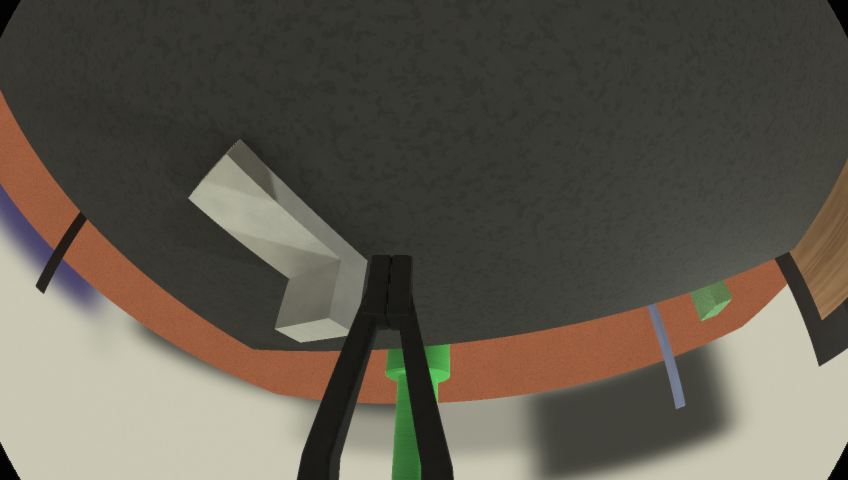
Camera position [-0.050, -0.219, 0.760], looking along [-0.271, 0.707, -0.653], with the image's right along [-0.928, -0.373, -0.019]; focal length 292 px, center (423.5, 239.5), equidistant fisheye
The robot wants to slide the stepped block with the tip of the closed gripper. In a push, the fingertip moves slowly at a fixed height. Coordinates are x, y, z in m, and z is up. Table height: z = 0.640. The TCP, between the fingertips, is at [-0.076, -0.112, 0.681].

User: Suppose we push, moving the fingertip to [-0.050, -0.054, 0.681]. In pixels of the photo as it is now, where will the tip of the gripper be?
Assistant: [325, 304]

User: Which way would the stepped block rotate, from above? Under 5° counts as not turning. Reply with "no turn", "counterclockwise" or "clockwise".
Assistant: clockwise
